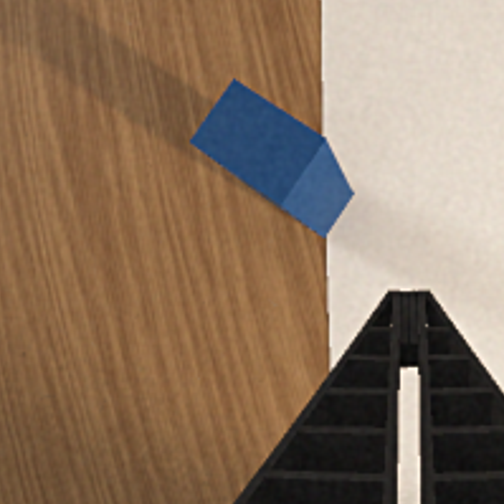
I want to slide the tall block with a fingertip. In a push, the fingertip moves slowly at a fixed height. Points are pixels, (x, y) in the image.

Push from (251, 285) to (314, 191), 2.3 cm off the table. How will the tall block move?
It slides, and turns counterclockwise by about 40° (seen from above).
